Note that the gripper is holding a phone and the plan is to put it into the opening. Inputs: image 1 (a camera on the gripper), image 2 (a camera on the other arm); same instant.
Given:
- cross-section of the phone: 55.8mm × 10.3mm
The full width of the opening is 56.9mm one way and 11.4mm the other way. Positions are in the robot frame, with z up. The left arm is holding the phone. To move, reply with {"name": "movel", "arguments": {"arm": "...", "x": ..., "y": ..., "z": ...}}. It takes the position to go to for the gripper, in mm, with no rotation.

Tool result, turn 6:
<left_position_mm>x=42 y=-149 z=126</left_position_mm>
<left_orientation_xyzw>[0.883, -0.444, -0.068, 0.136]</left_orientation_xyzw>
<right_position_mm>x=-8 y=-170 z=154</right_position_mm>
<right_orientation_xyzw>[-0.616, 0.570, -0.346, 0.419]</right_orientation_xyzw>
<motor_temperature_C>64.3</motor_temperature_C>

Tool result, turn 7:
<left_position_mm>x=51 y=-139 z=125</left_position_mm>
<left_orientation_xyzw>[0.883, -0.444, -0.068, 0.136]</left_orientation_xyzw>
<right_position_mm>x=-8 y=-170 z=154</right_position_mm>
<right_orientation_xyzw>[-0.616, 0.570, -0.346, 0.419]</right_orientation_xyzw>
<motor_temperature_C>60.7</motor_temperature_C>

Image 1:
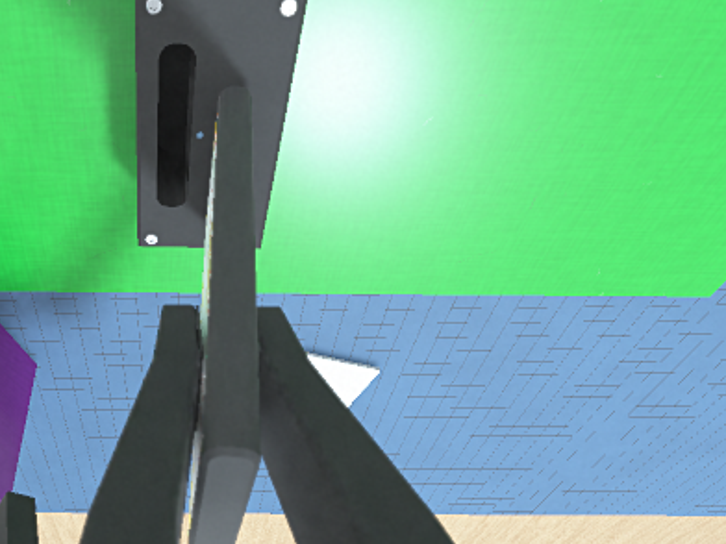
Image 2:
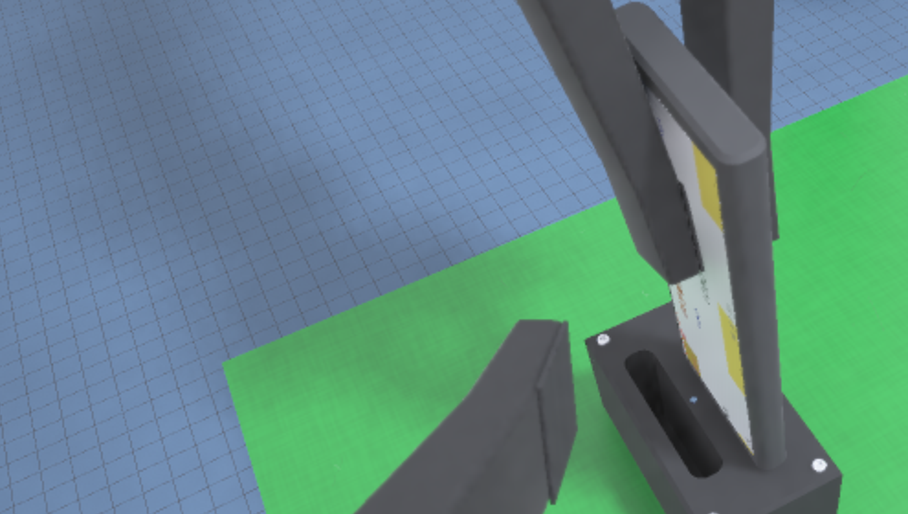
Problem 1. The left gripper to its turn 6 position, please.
{"name": "movel", "arguments": {"arm": "left", "x": 42, "y": -149, "z": 126}}

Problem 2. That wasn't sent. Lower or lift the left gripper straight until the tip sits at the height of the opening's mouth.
{"name": "movel", "arguments": {"arm": "left", "x": 51, "y": -139, "z": 122}}

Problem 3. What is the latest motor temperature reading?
60.7 C
